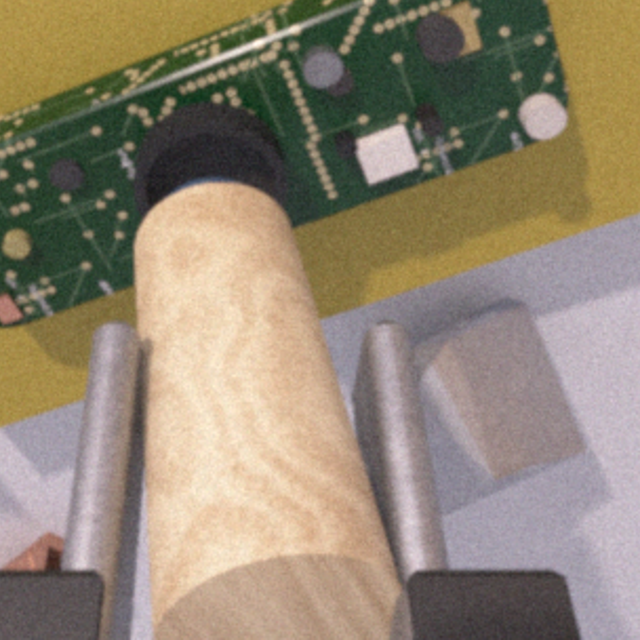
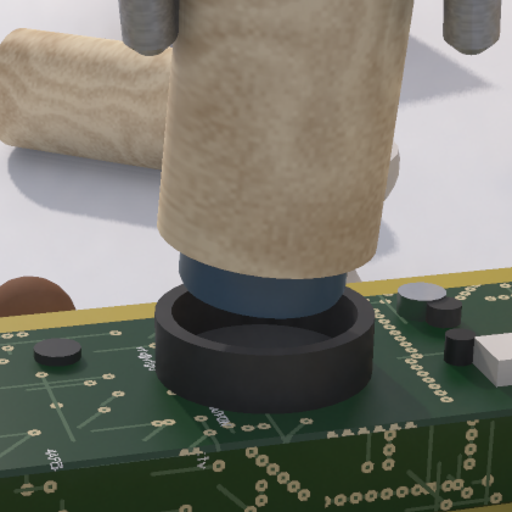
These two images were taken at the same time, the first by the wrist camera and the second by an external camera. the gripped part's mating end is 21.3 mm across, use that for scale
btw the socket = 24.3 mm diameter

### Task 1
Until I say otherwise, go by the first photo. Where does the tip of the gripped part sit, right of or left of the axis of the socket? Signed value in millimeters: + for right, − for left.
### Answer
-0.2
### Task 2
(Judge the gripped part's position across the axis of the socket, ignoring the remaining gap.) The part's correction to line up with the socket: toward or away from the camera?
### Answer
Toward
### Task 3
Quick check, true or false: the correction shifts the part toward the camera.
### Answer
True
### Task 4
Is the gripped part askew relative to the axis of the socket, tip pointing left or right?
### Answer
left
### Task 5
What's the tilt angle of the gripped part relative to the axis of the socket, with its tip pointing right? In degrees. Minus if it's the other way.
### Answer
-5
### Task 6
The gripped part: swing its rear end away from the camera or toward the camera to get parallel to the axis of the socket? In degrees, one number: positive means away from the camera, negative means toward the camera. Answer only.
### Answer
-2
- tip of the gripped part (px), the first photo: [210, 223]
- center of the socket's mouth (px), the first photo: [210, 190]
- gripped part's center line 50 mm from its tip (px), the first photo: [250, 457]
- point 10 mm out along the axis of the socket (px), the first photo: [211, 222]
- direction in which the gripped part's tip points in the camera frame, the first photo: [-0.14, -0.52, 0.84]
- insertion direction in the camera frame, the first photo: [-0.04, -0.50, 0.87]
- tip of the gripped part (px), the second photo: [261, 284]
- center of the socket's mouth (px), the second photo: [264, 310]
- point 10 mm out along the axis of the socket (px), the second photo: [266, 238]
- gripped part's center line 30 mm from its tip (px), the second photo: [288, 53]
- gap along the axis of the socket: 5.2 mm
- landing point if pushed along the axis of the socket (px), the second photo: [260, 321]
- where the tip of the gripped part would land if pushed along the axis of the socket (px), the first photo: [209, 207]
